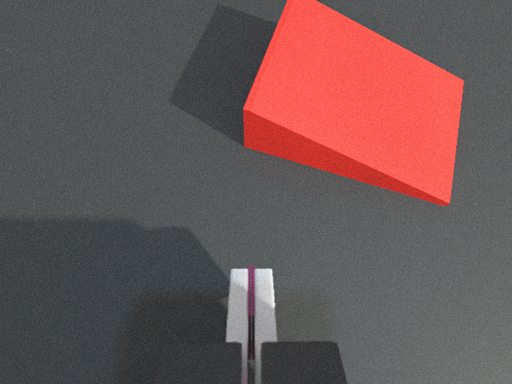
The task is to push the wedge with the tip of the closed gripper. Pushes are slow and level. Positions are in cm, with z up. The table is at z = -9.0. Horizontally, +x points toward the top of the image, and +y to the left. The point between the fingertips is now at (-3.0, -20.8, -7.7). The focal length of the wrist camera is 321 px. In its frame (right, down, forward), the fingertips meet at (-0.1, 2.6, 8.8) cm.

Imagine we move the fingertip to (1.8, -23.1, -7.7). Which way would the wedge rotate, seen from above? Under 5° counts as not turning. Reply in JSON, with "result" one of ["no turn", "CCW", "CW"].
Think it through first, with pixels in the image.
The push goes from (251, 288) to (320, 135).
In the image, it goes mostly up.
The center of mass is at (338, 95). Projected to the push's height, it's at (342, 85).
The push's line passes through the center of mass.
Pushing up, through the center of mass, slides it with almost no turn.
Answer: {"result": "no turn"}

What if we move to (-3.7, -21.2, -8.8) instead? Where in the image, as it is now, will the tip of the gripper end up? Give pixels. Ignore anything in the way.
(264, 314)
